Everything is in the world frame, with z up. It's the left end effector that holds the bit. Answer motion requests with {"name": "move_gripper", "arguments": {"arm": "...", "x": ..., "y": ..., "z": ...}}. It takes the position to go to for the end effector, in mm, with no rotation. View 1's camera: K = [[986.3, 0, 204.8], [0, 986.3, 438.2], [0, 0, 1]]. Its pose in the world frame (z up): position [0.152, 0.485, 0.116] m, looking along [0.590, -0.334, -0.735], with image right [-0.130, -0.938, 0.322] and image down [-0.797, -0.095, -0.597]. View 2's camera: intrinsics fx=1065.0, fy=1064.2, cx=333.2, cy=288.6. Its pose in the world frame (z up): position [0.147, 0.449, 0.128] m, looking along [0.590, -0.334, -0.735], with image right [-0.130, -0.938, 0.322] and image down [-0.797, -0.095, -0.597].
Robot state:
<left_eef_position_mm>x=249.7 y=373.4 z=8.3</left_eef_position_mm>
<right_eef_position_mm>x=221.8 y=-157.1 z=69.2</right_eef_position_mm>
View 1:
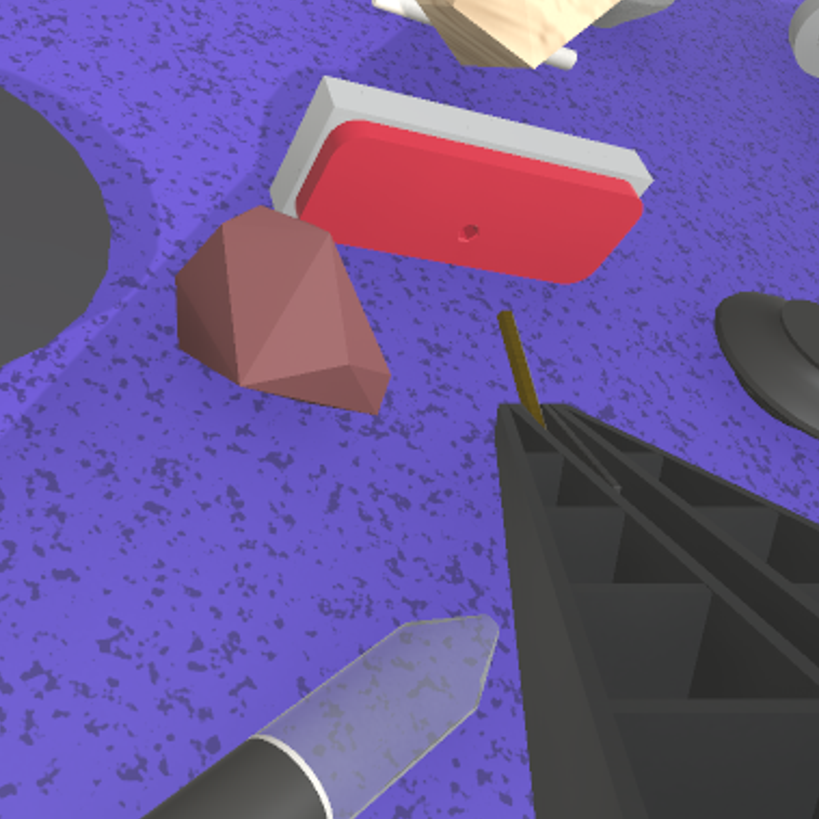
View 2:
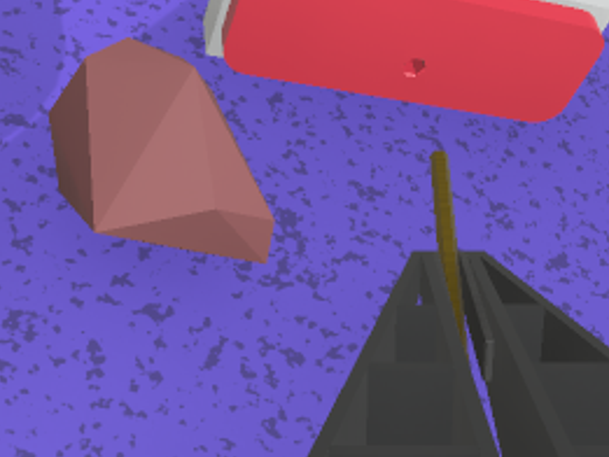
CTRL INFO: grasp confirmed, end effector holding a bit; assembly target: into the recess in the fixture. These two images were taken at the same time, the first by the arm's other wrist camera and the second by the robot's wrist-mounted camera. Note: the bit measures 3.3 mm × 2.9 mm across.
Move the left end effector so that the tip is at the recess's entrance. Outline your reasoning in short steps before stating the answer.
Now at x=249.7 y=373.4 z=8.3
Move by x=23.1 y=0.3 z=-0.2
x: 249.7 + 23.1 = 272.8
y: 373.4 + 0.3 = 373.7
z: 8.3 - 0.2 = 8.1
Final answer: {"name": "move_gripper", "arguments": {"arm": "left", "x": 272.8, "y": 373.7, "z": 8.1}}
